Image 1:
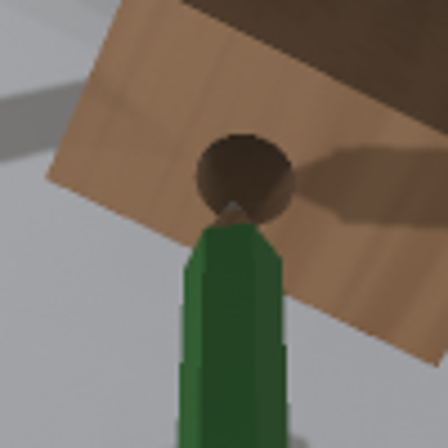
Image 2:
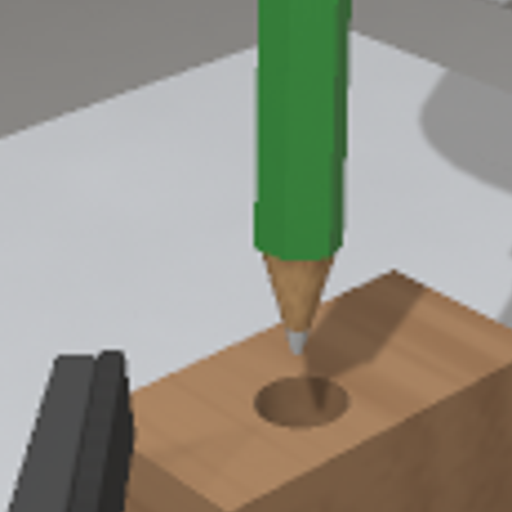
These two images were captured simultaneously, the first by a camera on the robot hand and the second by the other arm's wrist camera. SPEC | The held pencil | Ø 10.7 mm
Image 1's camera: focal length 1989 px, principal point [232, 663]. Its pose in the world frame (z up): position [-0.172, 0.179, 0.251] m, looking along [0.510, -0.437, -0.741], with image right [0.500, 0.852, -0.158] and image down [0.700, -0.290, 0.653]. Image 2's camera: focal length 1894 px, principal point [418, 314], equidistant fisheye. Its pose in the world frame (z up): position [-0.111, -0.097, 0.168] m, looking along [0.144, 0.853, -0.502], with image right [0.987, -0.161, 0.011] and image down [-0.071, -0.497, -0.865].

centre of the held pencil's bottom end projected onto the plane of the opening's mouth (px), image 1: [242, 177]
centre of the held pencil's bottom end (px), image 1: [233, 206]

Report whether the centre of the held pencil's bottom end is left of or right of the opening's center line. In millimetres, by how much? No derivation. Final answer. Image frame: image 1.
0 mm
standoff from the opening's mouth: 7 mm

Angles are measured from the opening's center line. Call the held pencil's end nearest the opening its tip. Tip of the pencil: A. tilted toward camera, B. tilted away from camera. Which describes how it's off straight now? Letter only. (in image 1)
B

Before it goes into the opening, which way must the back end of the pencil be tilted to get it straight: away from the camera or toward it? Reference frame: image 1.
The back end must be tilted 4° away from the camera.
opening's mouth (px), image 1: [245, 180]
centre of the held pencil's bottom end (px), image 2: [296, 353]
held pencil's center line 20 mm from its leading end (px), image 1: [233, 294]
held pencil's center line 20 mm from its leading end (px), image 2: [300, 191]
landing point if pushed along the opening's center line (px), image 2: [298, 402]

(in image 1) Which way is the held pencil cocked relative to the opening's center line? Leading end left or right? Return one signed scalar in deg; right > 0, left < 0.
-8

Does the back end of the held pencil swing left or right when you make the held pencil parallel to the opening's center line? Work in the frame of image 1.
left
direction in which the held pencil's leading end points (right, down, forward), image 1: [0.00, -0.64, 0.77]
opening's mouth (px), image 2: [301, 401]
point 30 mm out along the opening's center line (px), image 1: [201, 316]

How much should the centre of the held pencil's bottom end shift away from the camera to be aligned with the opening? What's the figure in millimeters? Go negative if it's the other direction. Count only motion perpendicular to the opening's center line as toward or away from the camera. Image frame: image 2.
0
